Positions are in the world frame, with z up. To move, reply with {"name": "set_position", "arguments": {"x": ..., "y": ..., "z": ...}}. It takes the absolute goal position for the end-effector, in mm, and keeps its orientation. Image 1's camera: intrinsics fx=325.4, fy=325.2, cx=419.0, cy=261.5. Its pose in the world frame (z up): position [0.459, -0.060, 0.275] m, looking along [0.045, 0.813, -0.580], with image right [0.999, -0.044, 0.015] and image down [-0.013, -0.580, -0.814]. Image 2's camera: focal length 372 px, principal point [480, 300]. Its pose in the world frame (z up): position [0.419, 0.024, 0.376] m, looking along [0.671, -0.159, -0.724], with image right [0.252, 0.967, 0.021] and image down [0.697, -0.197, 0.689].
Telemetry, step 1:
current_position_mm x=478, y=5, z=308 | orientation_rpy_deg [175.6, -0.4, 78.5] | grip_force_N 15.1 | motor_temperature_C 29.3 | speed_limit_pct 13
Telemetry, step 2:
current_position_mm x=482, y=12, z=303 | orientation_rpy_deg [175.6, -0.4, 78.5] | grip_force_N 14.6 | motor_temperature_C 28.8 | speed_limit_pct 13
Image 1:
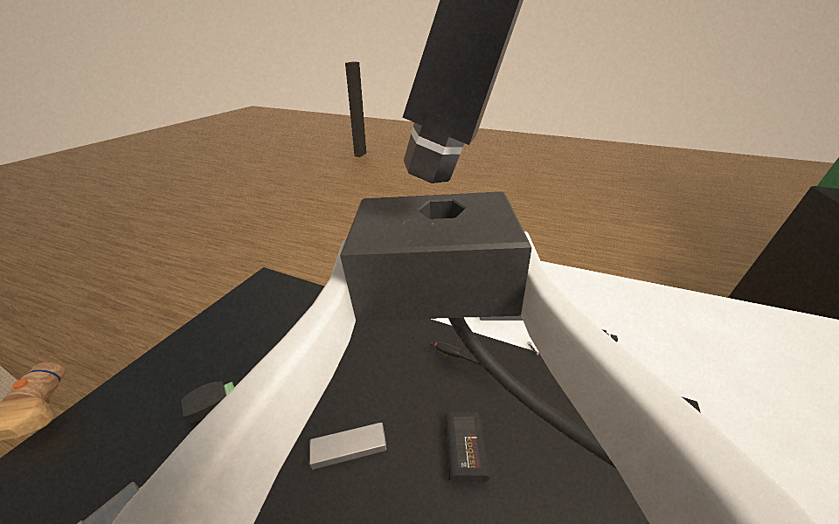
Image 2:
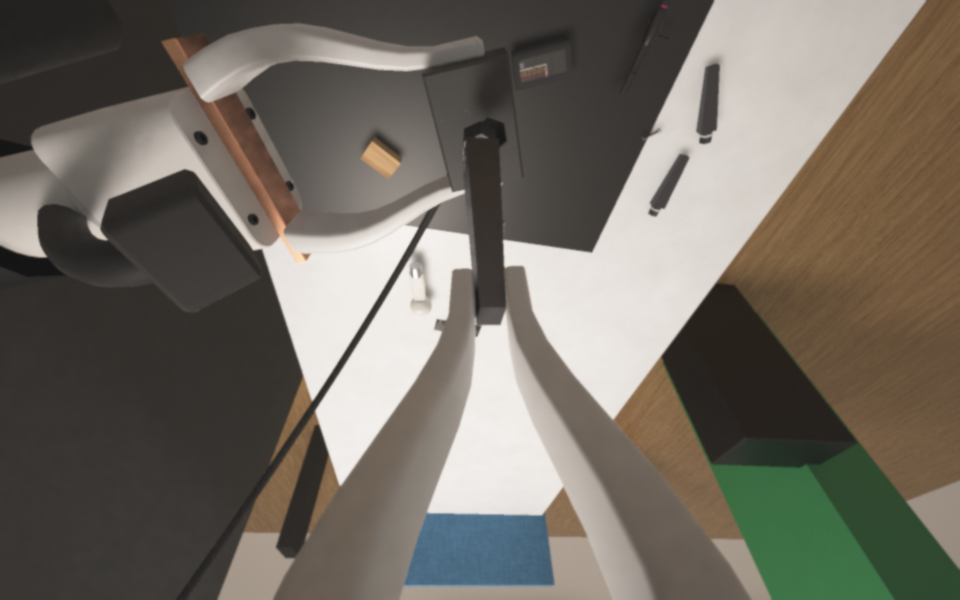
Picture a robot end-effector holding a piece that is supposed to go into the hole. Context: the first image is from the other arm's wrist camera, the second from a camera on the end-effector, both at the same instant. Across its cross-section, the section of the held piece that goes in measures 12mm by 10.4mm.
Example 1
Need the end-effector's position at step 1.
x=478, y=5, z=308

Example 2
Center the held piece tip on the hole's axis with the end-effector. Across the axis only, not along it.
{"name": "set_position", "arguments": {"x": 486, "y": 16, "z": 303}}

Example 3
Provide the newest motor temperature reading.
28.8 C

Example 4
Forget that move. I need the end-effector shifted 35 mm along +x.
{"name": "set_position", "arguments": {"x": 517, "y": 12, "z": 303}}
